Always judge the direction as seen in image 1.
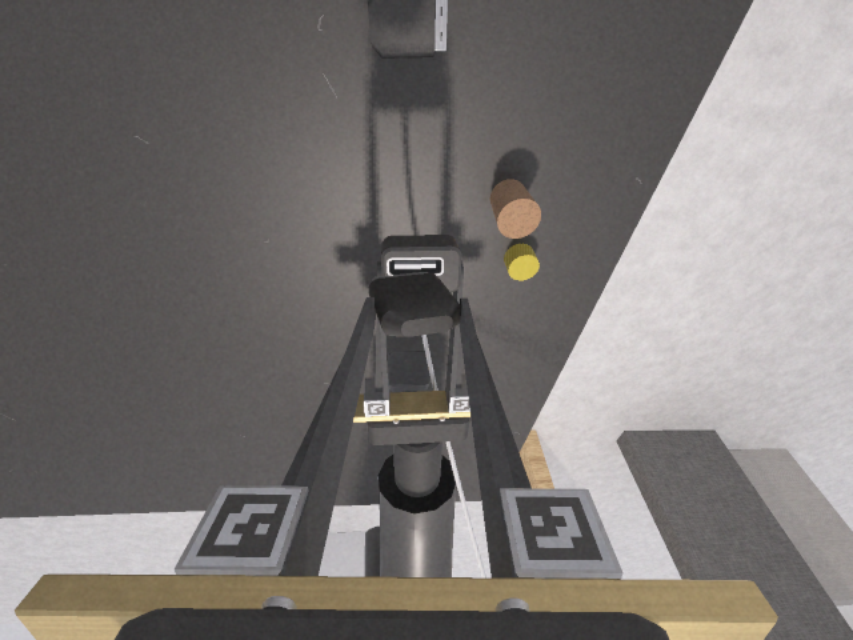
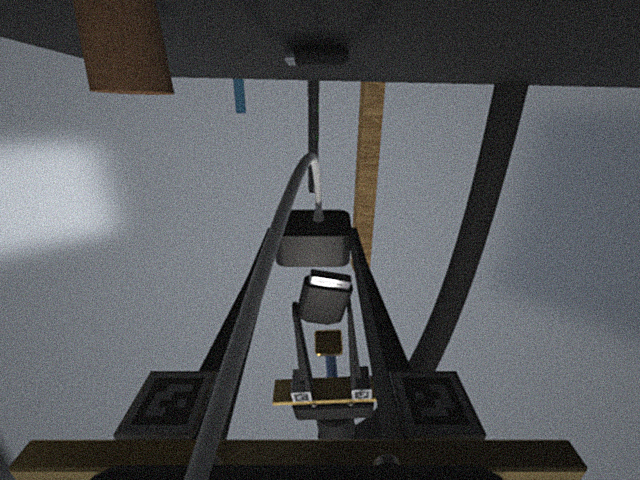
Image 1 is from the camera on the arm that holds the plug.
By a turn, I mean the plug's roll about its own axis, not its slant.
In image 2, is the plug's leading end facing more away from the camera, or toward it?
toward
